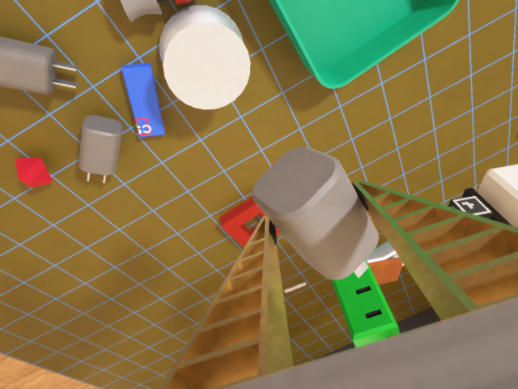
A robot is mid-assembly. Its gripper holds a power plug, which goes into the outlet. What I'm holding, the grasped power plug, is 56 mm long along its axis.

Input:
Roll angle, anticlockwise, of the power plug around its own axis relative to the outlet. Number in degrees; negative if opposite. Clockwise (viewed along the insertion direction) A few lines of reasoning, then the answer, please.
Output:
Across its tip, its midline runs from [346, 269] to [356, 258]
Matched to the outlet, that would run from [344, 267] to [358, 261]
So it's rolled about 27° anticlockwise
Final answer: 27
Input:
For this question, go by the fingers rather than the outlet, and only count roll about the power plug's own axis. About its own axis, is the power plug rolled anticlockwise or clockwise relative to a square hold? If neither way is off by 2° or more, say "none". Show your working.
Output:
Across its tip, its midline runs from [346, 269] to [356, 258]
Square in the fingers, that would run from [344, 267] to [358, 261]
So it's rolled about 27° anticlockwise
Final answer: Anticlockwise
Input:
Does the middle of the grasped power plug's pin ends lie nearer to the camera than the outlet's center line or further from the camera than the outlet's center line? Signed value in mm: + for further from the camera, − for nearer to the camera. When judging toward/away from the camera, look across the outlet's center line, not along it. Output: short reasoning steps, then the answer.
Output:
Tip at [351, 264], outlet at [368, 301]
Gap along the axis ≈ 28.1 mm
Pushed straight in, it lands at [362, 296]
Its miss has a component of 5.9 px further from the camera
Scale that way ≈ 1.98 px/mm
Offset = 5.9 / 1.98 = 3.0 mm
Final answer: 3.0
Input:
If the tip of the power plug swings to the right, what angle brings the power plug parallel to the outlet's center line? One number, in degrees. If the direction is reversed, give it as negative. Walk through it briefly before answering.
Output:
Tip at [351, 264]
50 mm back along its center line: [300, 190]
If it were straight, that would be at [322, 180]
The difference has a component of 24.1 px to the left
At about 3.02 px/mm, that's 24.1 / 3.02 = 8.0 mm
Its back end leans asin(8.0 / 50) = 9° that way, so its tip points to the right
Final answer: -9
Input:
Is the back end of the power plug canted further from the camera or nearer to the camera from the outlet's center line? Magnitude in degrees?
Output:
0°
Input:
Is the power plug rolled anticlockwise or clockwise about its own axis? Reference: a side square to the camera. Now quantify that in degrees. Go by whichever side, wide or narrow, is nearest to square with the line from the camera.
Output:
Anticlockwise, 17°
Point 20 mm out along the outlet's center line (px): [360, 279]
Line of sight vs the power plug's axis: 35°
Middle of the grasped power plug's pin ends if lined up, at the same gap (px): [357, 268]
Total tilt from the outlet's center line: 9°
